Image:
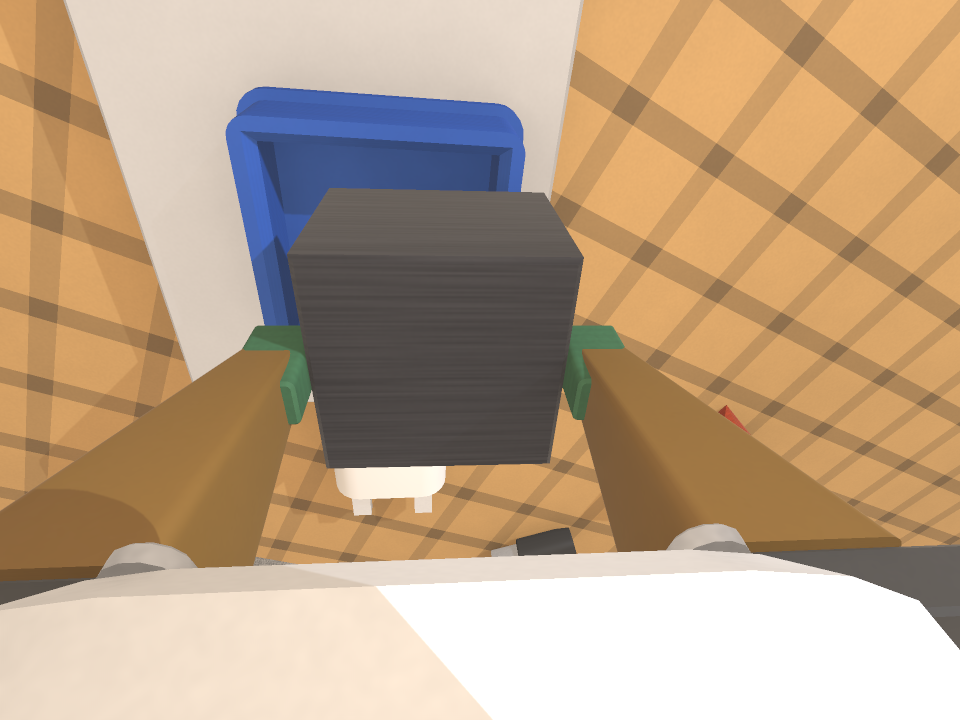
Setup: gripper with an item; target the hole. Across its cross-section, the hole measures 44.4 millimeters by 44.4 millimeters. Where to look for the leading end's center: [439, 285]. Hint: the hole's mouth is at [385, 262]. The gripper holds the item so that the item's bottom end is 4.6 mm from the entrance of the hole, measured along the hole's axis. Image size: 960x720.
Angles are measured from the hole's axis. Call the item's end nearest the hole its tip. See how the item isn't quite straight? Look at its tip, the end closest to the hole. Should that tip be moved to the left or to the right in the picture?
Left
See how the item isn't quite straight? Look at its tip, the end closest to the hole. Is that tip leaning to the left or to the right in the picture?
Right
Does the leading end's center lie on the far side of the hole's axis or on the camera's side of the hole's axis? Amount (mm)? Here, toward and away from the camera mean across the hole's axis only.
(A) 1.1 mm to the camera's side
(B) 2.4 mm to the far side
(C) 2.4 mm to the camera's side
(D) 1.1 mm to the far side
B
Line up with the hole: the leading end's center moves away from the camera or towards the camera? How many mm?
towards, 2.4 mm
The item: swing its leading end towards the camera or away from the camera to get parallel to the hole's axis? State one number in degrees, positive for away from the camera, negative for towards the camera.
-3
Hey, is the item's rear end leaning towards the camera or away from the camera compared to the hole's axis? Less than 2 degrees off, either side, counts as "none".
towards
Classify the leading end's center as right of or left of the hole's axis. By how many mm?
right, 11.3 mm
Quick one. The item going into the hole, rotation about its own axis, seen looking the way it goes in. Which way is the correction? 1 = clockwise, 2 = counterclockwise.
1
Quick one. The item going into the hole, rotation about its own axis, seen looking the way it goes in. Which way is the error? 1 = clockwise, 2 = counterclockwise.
2
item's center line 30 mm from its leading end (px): [439, 368]
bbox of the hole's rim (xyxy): [253, 143, 501, 349]
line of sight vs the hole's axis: 26 degrees
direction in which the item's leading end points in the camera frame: [-0.07, -0.56, 0.83]
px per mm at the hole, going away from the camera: 4.4
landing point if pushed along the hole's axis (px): [438, 275]
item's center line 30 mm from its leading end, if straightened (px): [445, 375]
